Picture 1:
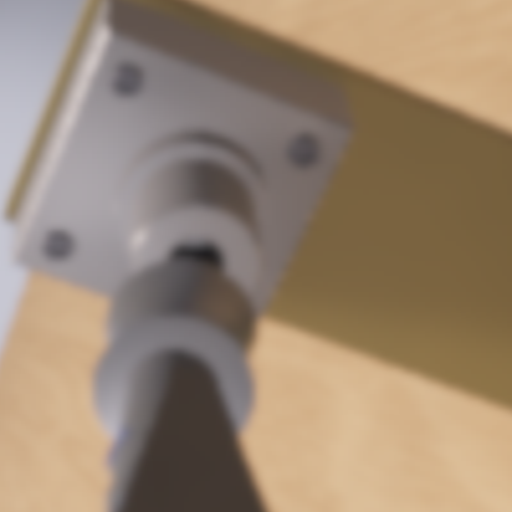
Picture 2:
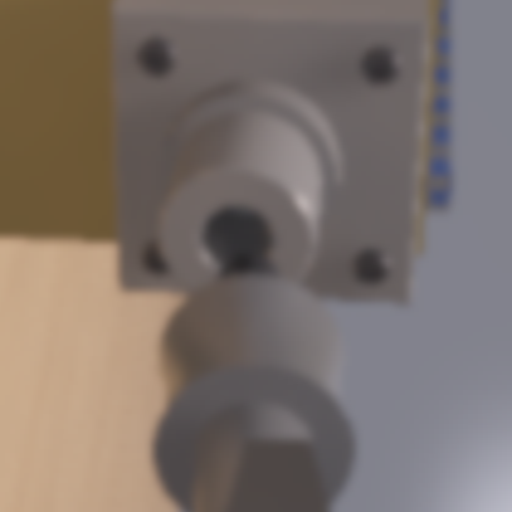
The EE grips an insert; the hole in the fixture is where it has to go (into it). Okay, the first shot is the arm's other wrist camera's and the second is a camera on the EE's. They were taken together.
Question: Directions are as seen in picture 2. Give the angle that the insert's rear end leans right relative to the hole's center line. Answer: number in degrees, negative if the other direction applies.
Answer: 5
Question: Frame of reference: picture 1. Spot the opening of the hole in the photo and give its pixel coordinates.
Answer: (196, 267)
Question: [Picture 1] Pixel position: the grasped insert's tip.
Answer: (187, 280)
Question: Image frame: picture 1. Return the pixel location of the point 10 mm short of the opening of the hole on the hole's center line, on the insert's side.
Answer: (198, 300)
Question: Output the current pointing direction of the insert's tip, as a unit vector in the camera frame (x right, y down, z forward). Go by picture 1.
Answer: [0.08, -0.47, 0.88]
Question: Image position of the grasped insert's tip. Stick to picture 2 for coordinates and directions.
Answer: (248, 281)
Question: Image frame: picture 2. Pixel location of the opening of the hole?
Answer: (236, 239)
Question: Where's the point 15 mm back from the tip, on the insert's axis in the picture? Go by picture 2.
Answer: (250, 351)
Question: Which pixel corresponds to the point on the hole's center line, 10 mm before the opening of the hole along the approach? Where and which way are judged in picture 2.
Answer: (229, 279)
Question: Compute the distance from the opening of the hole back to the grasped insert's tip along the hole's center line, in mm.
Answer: 8
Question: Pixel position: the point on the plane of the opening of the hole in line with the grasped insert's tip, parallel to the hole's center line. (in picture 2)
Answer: (253, 249)
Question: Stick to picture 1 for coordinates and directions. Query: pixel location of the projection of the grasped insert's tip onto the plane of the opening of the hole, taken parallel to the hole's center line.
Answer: (186, 254)
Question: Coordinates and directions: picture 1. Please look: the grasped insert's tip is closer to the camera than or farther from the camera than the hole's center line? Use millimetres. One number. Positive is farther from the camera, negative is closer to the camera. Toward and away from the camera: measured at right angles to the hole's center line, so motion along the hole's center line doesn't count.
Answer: -2
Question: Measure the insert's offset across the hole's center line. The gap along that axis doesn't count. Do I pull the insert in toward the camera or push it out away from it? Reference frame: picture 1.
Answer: Push it out away from the camera, 2 mm.
